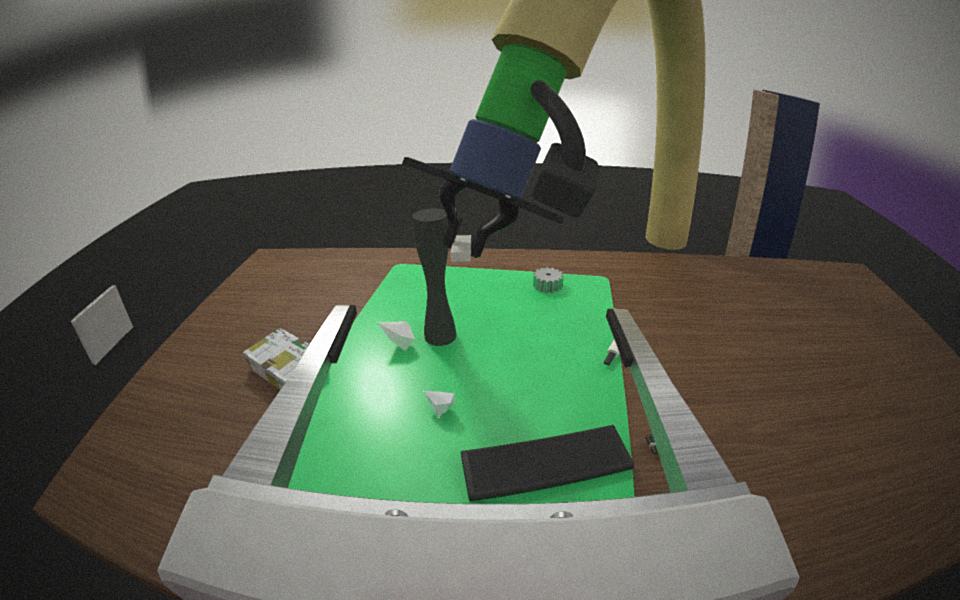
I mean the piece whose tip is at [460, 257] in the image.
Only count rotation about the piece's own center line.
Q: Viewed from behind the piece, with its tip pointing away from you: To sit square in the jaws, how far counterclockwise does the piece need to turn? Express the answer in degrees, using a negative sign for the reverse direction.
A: 23
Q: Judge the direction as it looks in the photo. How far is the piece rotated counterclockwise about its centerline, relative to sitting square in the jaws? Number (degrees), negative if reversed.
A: 23
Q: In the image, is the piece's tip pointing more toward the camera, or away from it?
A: Toward
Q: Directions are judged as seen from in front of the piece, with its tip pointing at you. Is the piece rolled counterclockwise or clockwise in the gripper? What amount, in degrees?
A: 23° counterclockwise
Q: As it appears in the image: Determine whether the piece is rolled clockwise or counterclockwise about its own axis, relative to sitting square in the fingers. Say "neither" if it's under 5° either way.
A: Counterclockwise
